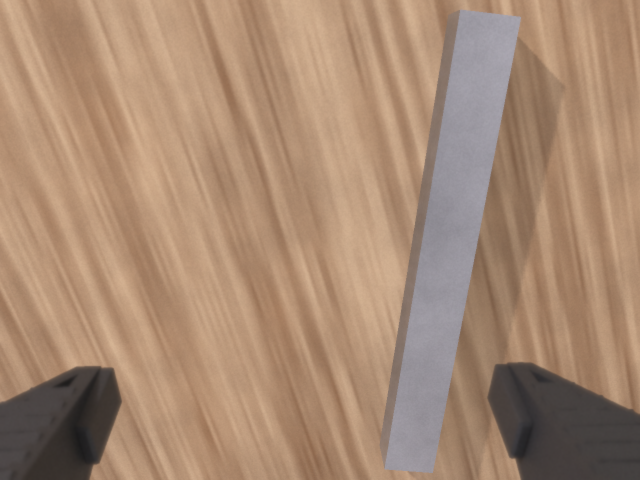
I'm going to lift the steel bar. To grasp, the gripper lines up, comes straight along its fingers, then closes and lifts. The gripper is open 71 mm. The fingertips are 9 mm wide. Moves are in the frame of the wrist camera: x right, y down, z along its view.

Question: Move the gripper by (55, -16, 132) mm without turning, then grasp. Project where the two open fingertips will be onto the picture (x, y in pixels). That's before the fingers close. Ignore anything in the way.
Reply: (358, 267) and (523, 266)

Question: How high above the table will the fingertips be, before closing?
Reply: 13 mm

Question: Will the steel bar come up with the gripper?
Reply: Yes

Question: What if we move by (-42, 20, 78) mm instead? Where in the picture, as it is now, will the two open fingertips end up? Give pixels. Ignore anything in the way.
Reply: (78, 382) and (293, 380)

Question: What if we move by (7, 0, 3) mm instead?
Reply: (158, 379) and (517, 375)

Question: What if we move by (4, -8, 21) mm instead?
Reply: (170, 325) and (480, 323)

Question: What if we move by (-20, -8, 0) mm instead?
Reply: (12, 342) and (386, 339)
